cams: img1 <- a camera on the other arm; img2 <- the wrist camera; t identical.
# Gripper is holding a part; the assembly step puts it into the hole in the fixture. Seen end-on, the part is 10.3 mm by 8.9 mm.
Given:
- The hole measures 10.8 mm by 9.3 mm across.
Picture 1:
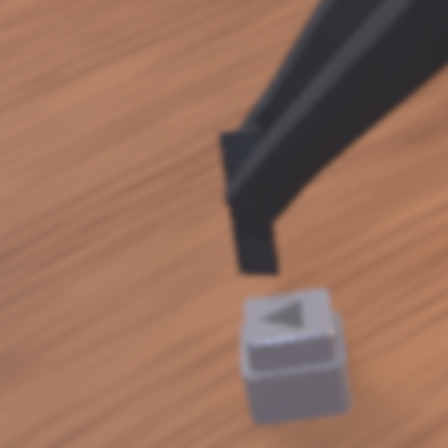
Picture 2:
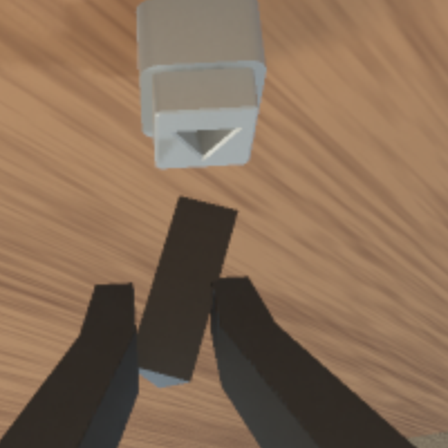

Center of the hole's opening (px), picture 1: (287, 315)
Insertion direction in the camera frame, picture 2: [-0.06, -0.93, 0.36]
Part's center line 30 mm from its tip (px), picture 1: (246, 132)
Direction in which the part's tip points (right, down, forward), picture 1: [0.09, 0.91, 0.40]
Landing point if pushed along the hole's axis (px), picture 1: (273, 316)
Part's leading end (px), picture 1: (266, 271)
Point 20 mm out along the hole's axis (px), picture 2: (214, 247)
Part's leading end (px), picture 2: (207, 210)
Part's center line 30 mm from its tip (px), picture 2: (160, 374)
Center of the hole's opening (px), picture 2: (204, 140)

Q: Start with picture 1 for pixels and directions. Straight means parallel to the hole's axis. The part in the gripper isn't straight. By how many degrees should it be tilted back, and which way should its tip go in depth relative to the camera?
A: 19.2°, tip away from the camera

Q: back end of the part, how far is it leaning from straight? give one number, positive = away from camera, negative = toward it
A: +19.2°
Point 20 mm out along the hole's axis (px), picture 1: (275, 237)
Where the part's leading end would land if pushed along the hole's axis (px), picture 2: (202, 149)

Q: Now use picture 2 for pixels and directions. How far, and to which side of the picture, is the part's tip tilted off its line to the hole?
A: 19.2° to the right

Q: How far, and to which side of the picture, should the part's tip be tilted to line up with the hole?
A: 19.2° to the left
